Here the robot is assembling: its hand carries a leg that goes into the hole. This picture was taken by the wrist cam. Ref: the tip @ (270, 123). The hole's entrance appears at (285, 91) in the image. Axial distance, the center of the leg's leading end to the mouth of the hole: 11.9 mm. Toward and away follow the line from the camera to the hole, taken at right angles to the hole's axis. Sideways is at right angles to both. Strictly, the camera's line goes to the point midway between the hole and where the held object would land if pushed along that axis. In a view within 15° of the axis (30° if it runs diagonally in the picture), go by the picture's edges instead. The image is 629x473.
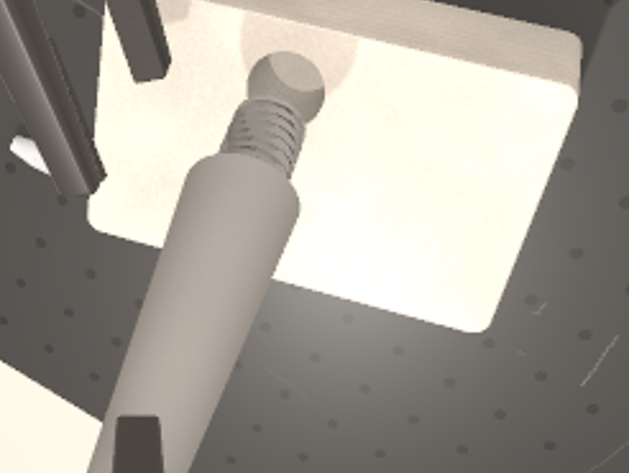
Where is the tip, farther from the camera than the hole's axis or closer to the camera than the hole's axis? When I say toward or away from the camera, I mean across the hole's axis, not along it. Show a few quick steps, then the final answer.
Tip at (270, 123), hole at (285, 91)
Gap along the axis ≈ 11.9 mm
Pushed straight in, it lands at (283, 100)
Its miss has a component of 9.3 px farther from the camera
Scale that way ≈ 4.43 px/mm
Offset = 9.3 / 4.43 = 2.1 mm
Final answer: Farther
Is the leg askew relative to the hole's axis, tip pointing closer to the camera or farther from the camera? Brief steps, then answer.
If it were straight, the leg would be seen about 27° from end-on
It's seen about 45° from end-on
Its back end leans 45 - 27 = 18° farther from the camera, so its tip points closer to the camera
Final answer: Closer
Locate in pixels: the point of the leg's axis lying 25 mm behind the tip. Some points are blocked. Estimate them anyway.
(237, 210)
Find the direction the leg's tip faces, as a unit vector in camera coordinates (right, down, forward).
[0.32, -0.83, 0.46]
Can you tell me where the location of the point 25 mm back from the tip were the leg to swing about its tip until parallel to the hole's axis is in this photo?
(240, 176)
